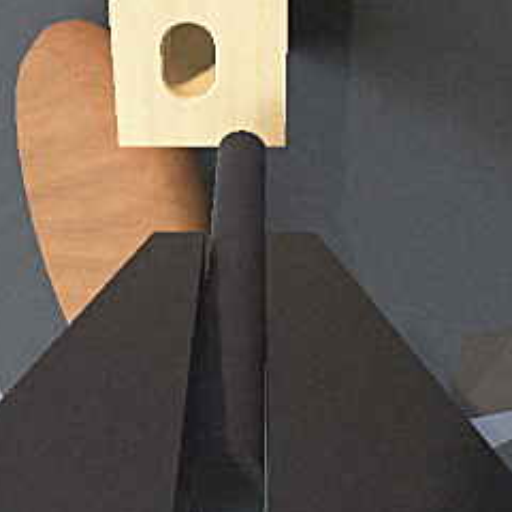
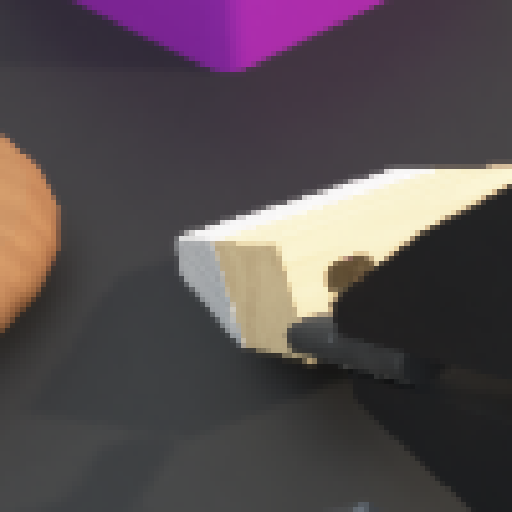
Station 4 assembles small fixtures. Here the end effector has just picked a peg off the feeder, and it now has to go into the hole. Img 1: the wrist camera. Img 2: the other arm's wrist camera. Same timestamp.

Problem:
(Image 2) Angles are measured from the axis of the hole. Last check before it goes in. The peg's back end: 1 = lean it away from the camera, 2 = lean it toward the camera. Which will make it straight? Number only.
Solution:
1

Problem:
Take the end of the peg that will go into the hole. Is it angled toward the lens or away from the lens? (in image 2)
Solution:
Away from the lens

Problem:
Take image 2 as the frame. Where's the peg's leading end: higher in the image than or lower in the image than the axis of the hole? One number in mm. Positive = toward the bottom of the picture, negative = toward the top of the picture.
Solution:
11.8

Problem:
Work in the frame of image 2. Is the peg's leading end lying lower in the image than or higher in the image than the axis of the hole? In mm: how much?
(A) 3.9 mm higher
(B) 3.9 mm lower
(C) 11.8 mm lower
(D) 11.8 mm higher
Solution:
C

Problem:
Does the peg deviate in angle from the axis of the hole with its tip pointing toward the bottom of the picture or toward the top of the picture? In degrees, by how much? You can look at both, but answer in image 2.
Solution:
Up, 0.9 degrees

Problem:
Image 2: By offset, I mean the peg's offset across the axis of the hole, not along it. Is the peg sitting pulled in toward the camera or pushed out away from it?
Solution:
Pulled in toward the camera, 8.8 mm.

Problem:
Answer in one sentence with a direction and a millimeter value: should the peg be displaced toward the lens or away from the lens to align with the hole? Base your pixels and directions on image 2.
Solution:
It should be displaced 8.8 mm away from the lens.
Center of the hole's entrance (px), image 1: (189, 61)
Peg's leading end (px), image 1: (242, 163)
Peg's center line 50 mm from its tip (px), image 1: (228, 470)
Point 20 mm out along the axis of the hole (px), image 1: (177, 131)
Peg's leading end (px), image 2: (311, 333)
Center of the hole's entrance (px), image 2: (351, 276)
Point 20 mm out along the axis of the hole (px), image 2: (399, 280)
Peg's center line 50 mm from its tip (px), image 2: (426, 360)
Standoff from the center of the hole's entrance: 4.5 mm
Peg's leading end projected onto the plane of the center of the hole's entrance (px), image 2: (301, 332)
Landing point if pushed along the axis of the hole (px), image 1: (242, 147)
